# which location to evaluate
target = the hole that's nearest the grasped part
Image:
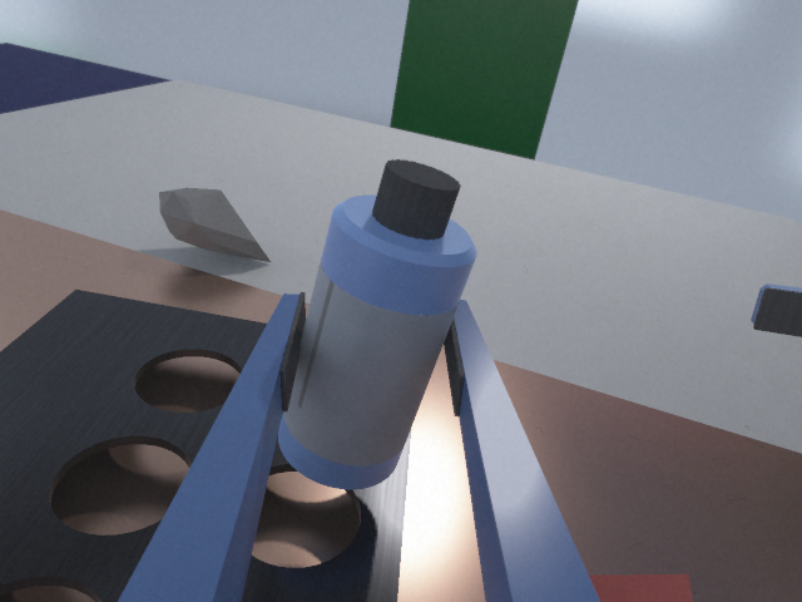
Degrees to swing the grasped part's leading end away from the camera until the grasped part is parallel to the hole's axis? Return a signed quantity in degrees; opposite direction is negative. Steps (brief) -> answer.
If it were straight, the grasped part would be seen about 47° from end-on
It's seen about 48° from end-on
Its tail end leans 48 - 47 = 1° away from the camera, so its leading end points toward the camera
Final answer: +1
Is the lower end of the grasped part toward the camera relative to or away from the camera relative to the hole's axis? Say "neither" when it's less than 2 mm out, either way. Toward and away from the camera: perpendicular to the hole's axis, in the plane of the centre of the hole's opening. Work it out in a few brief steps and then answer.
Leading end at (338, 446), hole at (296, 510)
Gap along the axis ≈ 15.7 mm
Pushed straight in, it lands at (332, 485)
Its miss has a component of 28.3 px away from the camera
Scale that way ≈ 2.67 px/mm
Offset = 28.3 / 2.67 = 10.6 mm
Final answer: away
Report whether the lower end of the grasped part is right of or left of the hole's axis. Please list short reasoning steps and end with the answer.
Leading end at (338, 446), hole at (296, 510)
Gap along the axis ≈ 15.7 mm
Pushed straight in, it lands at (332, 485)
Its miss has a component of 31.8 px right
Scale that way ≈ 3.44 px/mm
Offset = 31.8 / 3.44 = 9.2 mm
Final answer: right
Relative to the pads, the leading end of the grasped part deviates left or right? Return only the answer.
left
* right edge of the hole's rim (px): (360, 517)
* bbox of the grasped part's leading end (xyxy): [284, 410, 390, 489]
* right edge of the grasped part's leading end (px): (390, 457)
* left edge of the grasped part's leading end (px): (284, 436)
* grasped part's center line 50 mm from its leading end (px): (384, 300)
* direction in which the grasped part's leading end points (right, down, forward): [-0.28, 0.85, 0.45]
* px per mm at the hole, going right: 3.6
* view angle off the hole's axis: 41°
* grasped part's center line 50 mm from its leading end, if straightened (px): (360, 296)
